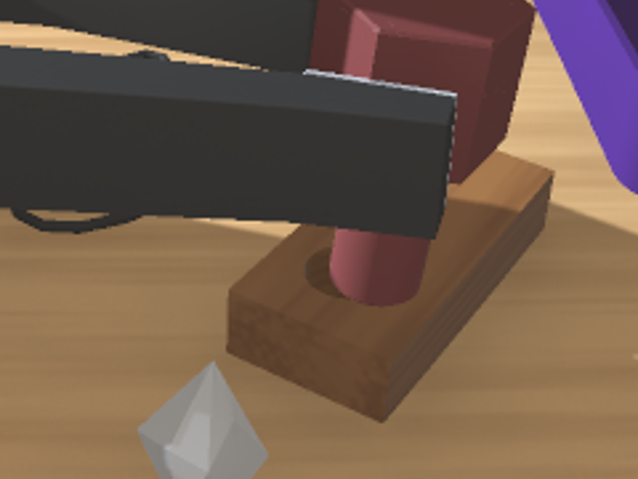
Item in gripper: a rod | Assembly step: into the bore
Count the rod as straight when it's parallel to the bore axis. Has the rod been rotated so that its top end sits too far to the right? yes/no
yes
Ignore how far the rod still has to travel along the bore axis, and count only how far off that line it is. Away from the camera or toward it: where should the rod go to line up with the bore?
Away from it
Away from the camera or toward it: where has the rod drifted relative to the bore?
Toward it
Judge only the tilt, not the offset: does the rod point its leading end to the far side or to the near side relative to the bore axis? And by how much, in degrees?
Far side, 2°
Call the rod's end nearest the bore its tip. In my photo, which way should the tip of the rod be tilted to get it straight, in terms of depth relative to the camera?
Toward the camera
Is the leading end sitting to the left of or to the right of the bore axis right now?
Right
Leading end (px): [374, 280]
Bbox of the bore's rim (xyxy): [303, 246, 390, 299]
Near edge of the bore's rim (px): [343, 298]
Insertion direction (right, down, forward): [-0.02, 0.81, 0.59]
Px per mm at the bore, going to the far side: 3.3
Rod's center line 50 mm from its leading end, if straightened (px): [402, 8]
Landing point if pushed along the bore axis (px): [367, 335]
